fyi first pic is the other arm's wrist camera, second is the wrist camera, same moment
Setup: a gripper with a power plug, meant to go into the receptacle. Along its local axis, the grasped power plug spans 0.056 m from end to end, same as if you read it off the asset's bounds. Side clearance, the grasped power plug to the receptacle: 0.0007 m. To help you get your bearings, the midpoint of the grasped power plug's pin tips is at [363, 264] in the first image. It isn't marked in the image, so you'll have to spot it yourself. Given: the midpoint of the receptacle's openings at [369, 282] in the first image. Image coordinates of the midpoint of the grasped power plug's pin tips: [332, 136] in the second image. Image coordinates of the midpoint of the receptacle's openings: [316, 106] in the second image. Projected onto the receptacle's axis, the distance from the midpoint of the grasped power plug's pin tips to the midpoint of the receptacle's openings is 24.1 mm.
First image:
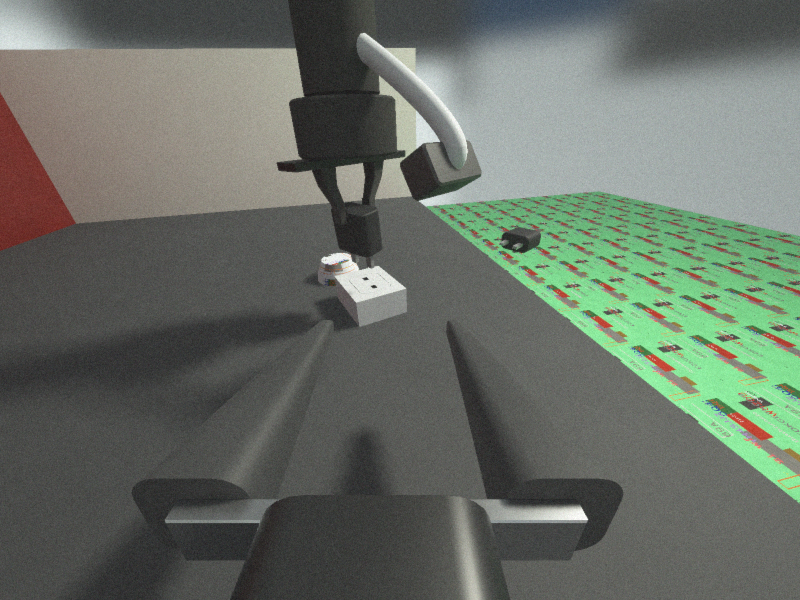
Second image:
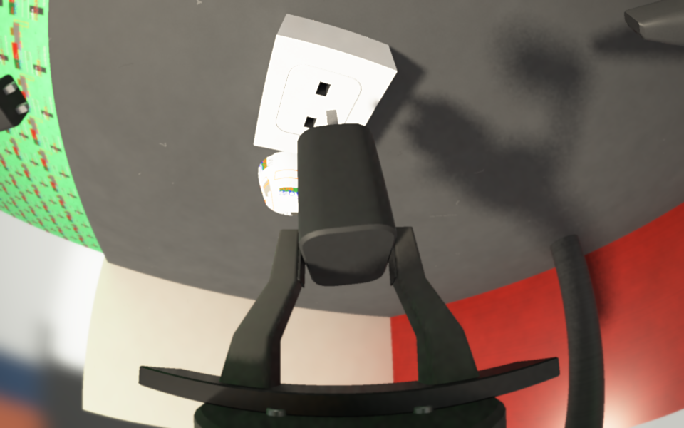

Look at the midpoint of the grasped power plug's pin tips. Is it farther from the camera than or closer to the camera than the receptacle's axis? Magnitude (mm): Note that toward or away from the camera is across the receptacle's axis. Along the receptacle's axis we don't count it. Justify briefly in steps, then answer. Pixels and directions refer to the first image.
The first image: leading end at [363, 264], receptacle at [369, 282]
The second image: leading end at [332, 136], receptacle at [316, 106]
Let g be the gap along the axis, d the offset away from the first image's camera, and s the offset to the right in the first image
s ≈ -4.6 mm
In the first image it looks 18.3 mm out along the axis: 0.9 g + 0.44 d = 18.3
In the second image it looks 7.9 mm across the axis (right is positive): -0.54 d - 0.84 s = 7.9
Solving: g = 24.0 mm, d = -7.5 mm
=> 7.5 mm closer
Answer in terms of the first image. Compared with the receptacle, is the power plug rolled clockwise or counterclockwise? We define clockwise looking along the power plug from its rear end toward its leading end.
Counterclockwise
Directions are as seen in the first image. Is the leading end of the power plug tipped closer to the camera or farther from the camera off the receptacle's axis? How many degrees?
5 deg farther
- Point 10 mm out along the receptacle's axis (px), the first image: [368, 274]
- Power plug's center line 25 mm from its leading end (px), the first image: [359, 241]
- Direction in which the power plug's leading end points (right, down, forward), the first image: [0.08, 0.82, 0.57]
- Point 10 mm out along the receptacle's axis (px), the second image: [315, 119]
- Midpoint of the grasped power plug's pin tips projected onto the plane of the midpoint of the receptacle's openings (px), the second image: [333, 101]
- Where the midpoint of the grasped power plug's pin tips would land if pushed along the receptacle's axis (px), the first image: [365, 286]
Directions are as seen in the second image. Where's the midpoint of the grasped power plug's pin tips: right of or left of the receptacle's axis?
Right
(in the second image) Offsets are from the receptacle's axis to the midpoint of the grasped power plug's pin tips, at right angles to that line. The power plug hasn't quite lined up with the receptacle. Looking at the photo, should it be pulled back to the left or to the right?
It should be pulled back to the left.
